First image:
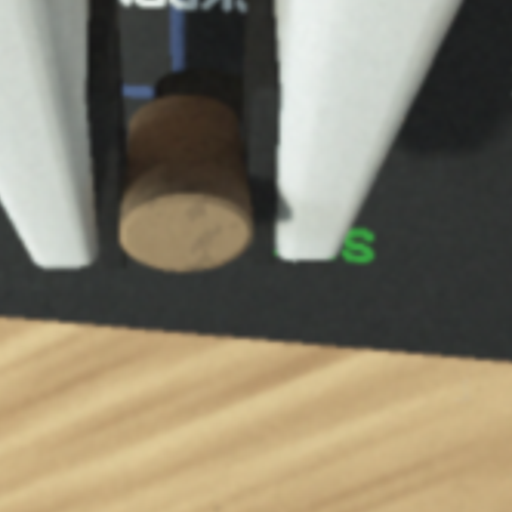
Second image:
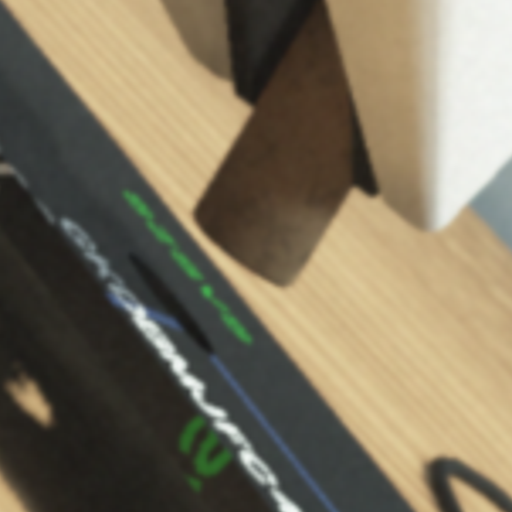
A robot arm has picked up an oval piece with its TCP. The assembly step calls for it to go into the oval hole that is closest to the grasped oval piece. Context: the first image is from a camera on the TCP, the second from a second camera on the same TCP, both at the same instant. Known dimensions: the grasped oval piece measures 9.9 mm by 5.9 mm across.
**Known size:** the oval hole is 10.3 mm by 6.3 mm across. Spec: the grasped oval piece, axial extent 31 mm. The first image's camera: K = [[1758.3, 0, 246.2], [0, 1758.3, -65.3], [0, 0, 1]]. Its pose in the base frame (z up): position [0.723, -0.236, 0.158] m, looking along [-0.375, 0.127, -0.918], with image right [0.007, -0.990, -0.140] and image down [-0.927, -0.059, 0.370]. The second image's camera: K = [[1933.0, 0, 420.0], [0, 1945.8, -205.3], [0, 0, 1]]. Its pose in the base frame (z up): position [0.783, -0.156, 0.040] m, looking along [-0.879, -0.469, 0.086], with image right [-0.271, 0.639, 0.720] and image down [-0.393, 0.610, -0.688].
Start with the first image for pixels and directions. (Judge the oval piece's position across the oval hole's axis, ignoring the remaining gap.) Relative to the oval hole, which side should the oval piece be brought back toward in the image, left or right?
Right

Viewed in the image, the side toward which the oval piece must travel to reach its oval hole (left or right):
Right

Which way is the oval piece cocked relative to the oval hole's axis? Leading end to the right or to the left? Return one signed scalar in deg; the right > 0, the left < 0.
-6

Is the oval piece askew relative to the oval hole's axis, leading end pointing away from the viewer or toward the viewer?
away

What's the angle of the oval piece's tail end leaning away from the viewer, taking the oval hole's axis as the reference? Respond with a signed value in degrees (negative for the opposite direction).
-16
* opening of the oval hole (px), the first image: (206, 97)
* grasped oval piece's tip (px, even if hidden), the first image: (184, 125)
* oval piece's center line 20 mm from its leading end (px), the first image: (185, 191)
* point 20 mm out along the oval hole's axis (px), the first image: (167, 207)
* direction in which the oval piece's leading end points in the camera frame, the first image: [-0.04, -0.15, 0.99]
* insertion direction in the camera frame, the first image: [0.14, -0.37, 0.92]
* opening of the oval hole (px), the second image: (171, 304)
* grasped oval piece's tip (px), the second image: (239, 252)
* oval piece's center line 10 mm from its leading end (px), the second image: (309, 136)
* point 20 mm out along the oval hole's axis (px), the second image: (366, 113)
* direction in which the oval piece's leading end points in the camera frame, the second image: [-0.52, 0.86, 0.04]
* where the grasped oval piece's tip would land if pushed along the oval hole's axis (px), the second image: (177, 313)
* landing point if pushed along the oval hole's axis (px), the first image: (196, 93)
